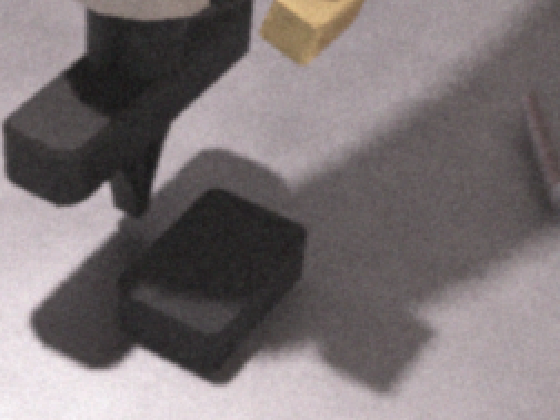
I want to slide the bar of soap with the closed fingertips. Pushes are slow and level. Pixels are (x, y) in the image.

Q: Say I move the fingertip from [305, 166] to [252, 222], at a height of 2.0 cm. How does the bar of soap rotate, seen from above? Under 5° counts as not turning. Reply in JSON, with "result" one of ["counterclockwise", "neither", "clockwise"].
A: {"result": "neither"}
